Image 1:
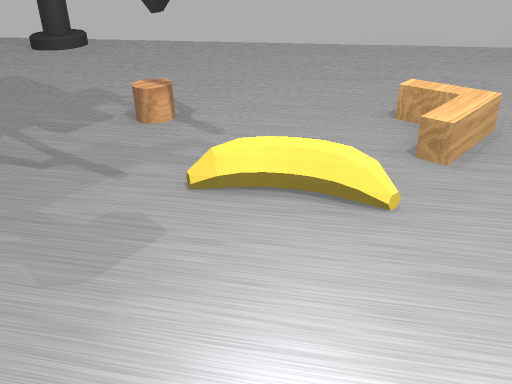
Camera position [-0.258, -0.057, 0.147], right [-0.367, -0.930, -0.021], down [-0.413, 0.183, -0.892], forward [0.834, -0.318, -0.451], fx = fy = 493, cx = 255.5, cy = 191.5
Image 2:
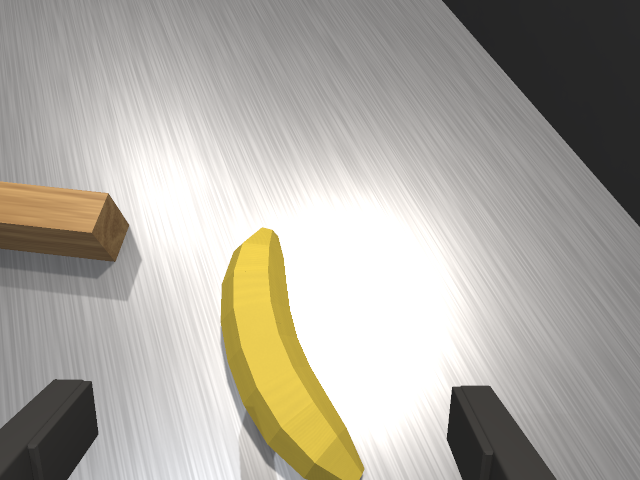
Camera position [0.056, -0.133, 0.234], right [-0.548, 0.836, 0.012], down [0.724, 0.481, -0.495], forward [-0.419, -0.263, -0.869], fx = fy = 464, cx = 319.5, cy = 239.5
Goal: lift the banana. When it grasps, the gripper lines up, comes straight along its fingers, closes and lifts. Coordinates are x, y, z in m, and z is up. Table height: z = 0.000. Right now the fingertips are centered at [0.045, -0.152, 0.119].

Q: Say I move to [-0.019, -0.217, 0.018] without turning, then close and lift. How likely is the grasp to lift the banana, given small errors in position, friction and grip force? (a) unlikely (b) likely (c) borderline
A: c

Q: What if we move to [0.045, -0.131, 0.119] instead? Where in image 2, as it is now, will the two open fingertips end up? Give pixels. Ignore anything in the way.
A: [165, 463] and [536, 468]

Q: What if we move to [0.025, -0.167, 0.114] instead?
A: [122, 312] and [427, 317]

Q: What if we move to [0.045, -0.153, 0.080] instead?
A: [145, 428] and [412, 431]

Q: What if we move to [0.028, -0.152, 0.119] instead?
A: [146, 348] and [477, 353]
